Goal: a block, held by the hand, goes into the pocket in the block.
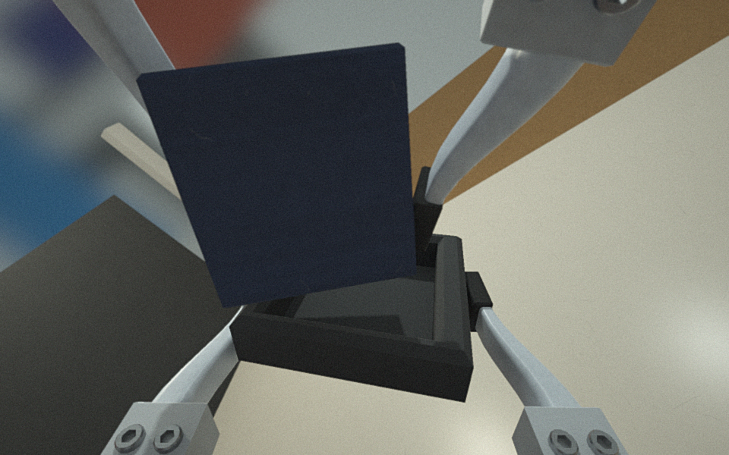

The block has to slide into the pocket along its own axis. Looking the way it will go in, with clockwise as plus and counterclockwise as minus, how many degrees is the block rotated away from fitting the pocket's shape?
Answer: -19.8°
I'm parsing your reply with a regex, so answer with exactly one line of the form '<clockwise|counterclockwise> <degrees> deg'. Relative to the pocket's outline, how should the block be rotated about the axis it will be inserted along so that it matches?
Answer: clockwise 19.8 deg
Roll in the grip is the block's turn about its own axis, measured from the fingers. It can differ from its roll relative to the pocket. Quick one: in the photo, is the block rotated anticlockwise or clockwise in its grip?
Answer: It's rotated anticlockwise in its grip.
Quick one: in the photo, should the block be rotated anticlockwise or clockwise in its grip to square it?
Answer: It should be rotated clockwise in its grip.
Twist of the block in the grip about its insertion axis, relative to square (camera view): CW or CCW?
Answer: CCW
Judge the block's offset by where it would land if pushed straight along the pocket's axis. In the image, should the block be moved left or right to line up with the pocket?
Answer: Right
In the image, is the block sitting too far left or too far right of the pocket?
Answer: Left
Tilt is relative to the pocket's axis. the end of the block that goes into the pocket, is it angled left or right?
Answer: right
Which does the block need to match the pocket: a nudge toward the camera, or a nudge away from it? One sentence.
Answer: It needs a nudge away from the camera.
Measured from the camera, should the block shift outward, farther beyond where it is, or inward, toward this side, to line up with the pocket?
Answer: Outward
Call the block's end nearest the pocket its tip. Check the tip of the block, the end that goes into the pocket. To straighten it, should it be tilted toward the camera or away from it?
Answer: Away from it
